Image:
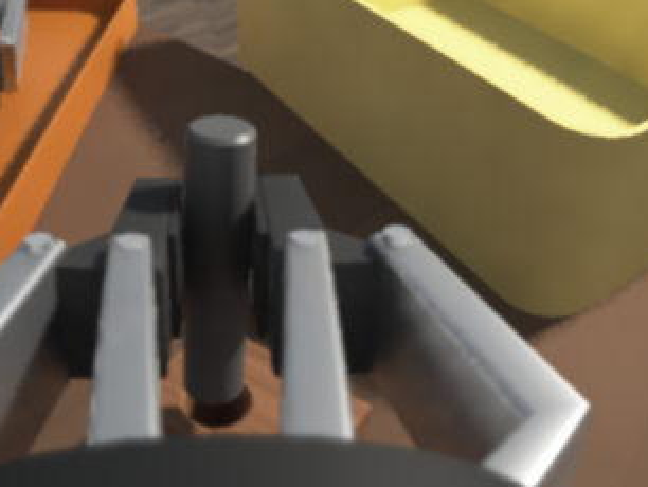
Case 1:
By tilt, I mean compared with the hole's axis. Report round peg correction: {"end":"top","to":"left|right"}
{"end":"top","to":"left"}

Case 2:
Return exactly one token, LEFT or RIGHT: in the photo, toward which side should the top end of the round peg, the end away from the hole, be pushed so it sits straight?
LEFT

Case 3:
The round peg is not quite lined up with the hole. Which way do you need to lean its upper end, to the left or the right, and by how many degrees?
To the left, 2°

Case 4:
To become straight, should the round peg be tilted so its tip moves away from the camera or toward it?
It should be tilted so its tip moves away from the camera.

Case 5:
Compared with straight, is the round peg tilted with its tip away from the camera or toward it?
It's tilted with its tip toward the camera.

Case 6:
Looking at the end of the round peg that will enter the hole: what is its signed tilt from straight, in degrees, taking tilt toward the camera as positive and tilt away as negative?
10°

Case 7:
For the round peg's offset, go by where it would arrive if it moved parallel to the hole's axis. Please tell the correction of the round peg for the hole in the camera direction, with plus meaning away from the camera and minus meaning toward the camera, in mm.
+4 mm

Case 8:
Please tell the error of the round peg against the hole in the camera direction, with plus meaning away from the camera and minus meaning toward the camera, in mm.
-4 mm
